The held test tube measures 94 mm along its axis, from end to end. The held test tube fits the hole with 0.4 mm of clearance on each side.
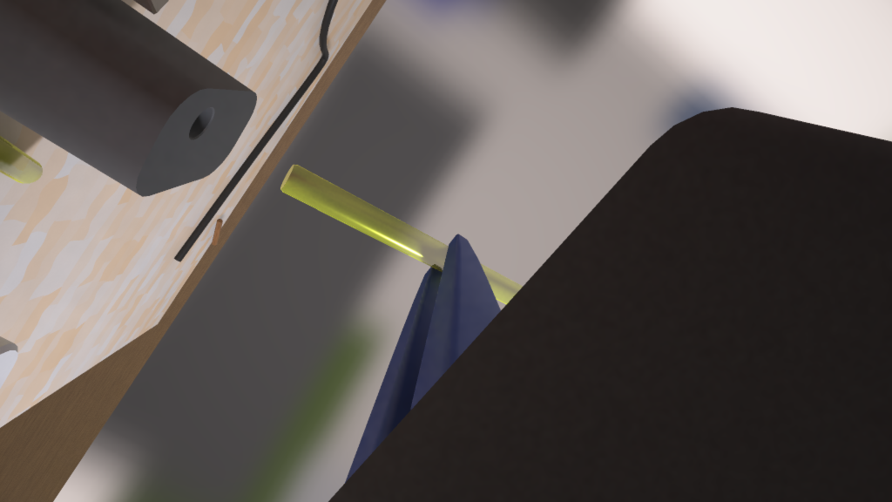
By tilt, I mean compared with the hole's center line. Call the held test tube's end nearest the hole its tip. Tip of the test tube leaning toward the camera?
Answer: Yes
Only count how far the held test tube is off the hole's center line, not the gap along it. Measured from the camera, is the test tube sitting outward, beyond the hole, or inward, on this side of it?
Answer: Outward
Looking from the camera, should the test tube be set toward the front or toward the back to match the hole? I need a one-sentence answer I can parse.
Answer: It should be set toward the front.
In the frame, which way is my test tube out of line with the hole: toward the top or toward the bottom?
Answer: top
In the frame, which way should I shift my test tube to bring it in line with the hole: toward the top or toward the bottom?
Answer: bottom
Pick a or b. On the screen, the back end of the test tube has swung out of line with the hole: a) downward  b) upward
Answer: b
